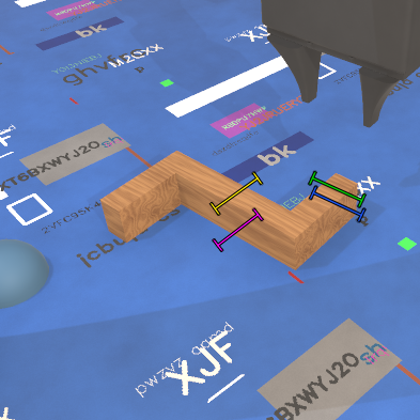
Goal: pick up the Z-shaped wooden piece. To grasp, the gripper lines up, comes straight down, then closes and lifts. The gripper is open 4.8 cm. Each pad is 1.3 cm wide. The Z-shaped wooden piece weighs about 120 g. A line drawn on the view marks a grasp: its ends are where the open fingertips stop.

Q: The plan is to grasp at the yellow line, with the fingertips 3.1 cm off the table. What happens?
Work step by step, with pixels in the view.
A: Open fingertips: (215, 208) and (257, 178)
Way in: clear.
The fingers overlap it by 0.3 cm from their tips.
Width at the pads: 2.1 cm
Once gripped, the pads press on it head-on.
Weight: about 120 g
Center of mass: (233, 207), 0.2 cm horizontally from the middle of where it's gripped
The pads can hold that.
Answer: It's held firmly, and lifts cleanly.
